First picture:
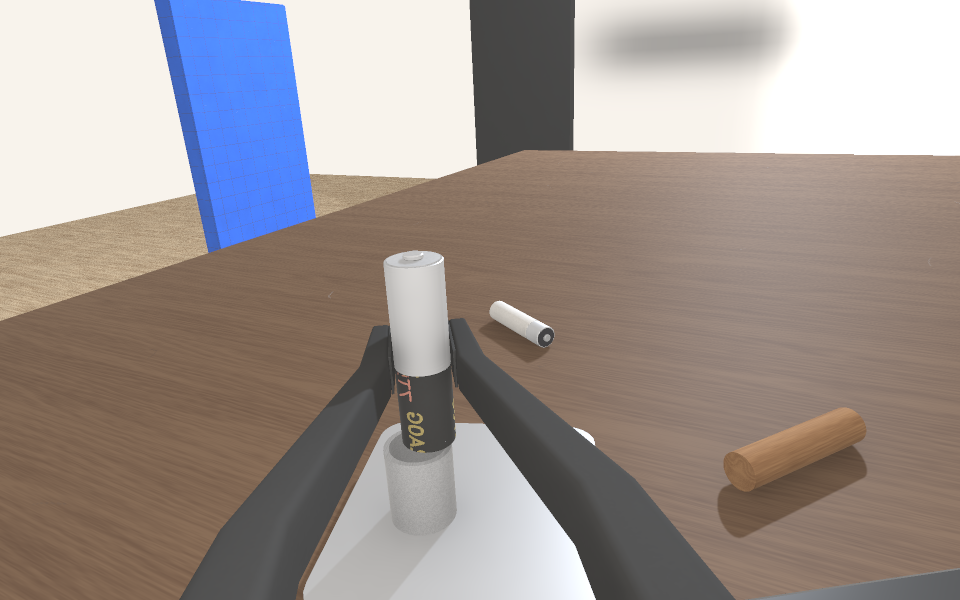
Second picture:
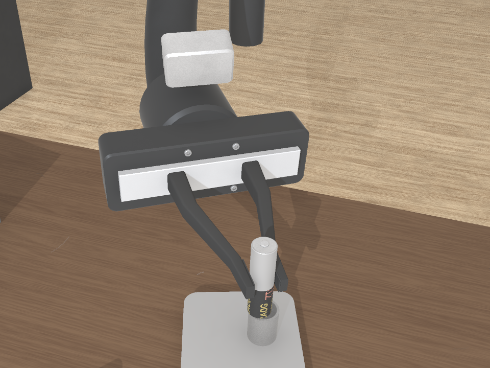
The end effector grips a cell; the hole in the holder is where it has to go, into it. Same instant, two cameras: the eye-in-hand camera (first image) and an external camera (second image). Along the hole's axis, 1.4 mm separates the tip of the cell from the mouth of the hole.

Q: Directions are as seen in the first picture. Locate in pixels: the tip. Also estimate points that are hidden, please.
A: (429, 437)
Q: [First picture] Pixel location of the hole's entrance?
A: (417, 445)
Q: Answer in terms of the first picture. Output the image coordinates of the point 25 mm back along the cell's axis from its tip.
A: (421, 353)
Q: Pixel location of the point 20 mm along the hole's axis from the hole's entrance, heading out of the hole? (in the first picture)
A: (411, 378)
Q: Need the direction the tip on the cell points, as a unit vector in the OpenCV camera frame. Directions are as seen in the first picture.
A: [0.05, 0.93, 0.35]
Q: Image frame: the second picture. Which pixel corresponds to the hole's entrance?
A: (264, 309)
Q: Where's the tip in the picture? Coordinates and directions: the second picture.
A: (259, 309)
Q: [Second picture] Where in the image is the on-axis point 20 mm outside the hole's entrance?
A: (266, 284)
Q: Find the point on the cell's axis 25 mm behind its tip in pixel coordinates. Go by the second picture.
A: (261, 278)
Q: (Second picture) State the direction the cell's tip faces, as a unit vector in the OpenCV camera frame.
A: [-0.04, 0.82, 0.57]
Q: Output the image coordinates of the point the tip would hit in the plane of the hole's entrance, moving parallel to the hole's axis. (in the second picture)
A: (259, 311)
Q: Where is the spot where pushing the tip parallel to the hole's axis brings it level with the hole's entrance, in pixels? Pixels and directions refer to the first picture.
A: (429, 442)
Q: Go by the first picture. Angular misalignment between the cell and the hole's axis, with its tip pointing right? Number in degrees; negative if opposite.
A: 0
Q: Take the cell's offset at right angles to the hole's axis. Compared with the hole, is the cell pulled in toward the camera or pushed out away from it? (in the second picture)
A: Pulled in
